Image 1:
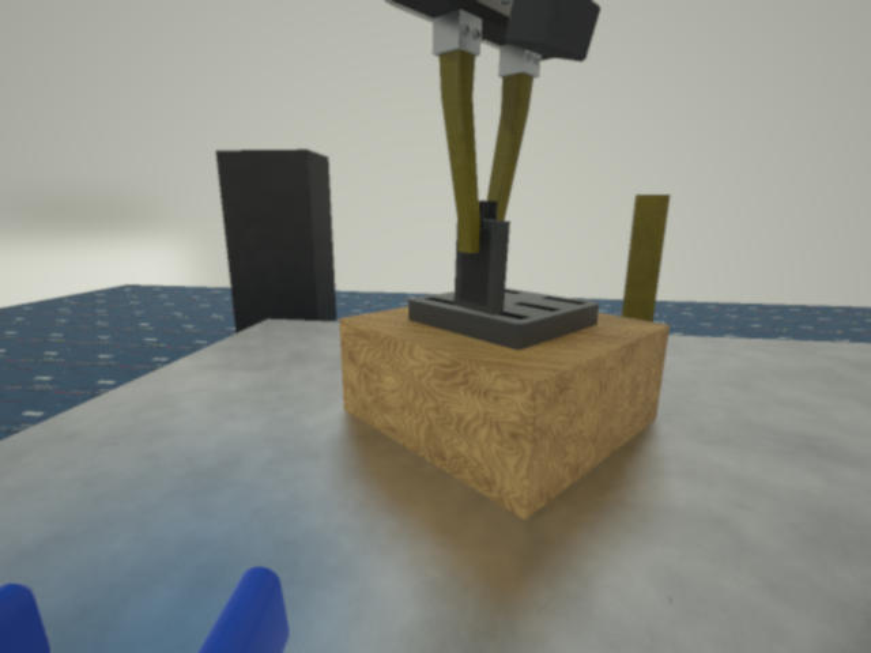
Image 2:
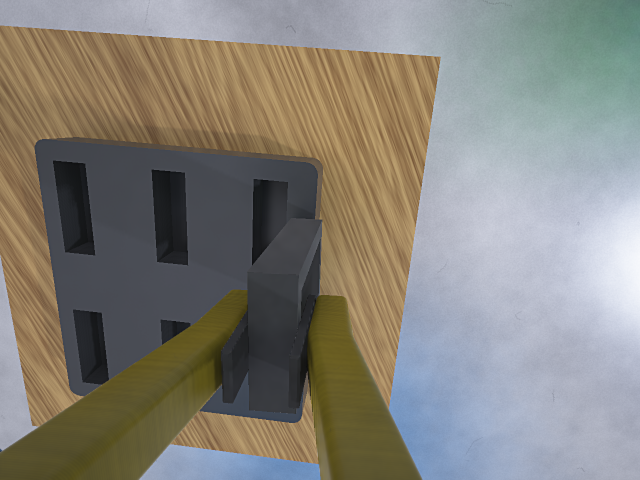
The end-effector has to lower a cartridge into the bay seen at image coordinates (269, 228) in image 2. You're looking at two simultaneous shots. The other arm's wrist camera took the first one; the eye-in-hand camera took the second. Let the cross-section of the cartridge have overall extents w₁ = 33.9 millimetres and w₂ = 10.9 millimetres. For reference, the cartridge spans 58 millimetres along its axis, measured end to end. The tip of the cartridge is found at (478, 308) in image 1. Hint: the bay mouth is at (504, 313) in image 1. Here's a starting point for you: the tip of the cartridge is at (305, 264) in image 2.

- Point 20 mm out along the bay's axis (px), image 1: (506, 284)
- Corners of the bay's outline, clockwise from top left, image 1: (478, 310), (490, 308), (531, 317), (520, 319)
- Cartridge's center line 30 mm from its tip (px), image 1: (480, 263)
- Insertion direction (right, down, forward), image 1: [-0.01, 0.97, 0.25]
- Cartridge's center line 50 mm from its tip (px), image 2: (279, 329)
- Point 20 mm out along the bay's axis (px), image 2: (254, 245)
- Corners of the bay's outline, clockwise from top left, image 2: (253, 178), (288, 182), (283, 275), (251, 272)
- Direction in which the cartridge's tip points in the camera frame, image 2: [0.06, -0.26, 0.96]
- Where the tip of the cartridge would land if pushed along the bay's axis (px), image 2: (307, 261)
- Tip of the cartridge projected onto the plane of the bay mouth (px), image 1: (477, 314)

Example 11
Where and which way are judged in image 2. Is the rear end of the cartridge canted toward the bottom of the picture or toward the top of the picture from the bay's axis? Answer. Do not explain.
Up

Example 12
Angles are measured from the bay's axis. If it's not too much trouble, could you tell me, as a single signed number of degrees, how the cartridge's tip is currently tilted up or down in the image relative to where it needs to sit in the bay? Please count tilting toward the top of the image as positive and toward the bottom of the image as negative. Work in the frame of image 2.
-2°

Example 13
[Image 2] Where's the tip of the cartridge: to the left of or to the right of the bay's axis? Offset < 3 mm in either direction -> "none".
Right

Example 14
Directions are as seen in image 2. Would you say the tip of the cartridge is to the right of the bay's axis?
Yes

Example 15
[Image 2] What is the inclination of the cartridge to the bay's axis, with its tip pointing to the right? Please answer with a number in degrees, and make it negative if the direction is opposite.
-1

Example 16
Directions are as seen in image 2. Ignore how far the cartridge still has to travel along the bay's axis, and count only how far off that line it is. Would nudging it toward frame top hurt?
No

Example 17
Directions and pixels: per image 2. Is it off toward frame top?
No

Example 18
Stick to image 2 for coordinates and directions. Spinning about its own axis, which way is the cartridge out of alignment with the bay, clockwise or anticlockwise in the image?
It's out anticlockwise.
